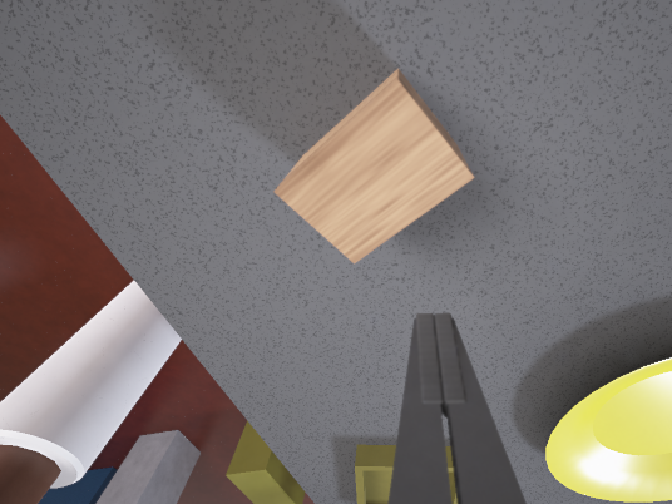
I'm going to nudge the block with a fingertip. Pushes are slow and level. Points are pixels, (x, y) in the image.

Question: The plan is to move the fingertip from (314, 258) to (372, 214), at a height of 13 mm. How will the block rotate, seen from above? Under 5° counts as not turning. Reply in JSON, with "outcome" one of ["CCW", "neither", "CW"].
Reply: {"outcome": "CCW"}

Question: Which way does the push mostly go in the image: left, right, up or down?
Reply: right
